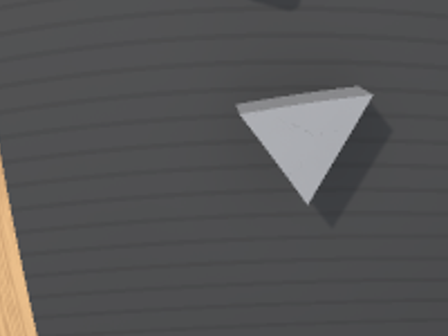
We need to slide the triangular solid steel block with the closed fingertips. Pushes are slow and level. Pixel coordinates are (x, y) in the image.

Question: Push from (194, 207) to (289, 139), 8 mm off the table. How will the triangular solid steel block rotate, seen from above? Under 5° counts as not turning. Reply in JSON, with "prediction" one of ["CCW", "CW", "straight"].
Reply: {"prediction": "straight"}
